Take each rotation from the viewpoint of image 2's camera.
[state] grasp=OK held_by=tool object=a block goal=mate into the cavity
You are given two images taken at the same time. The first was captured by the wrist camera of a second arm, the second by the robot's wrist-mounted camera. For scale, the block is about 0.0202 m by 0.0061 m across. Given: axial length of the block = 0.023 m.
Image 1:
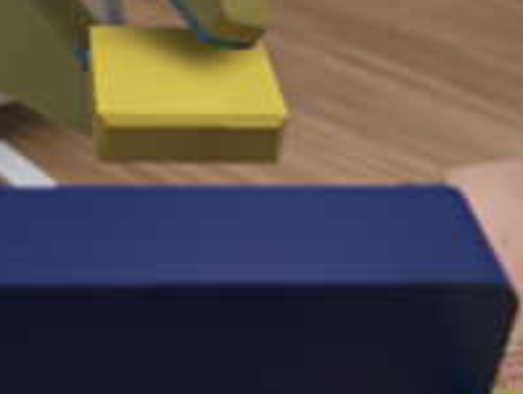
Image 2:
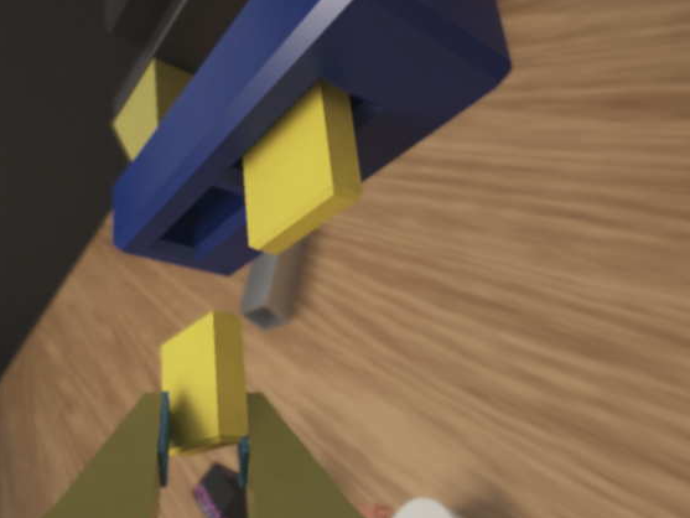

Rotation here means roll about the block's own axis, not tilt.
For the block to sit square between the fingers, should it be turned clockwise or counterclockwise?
counterclockwise
